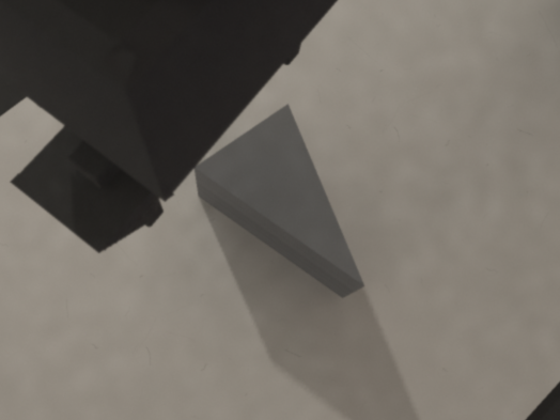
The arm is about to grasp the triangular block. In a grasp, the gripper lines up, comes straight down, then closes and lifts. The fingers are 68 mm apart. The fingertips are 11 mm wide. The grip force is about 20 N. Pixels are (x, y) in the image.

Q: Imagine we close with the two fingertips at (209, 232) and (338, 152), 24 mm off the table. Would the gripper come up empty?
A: No
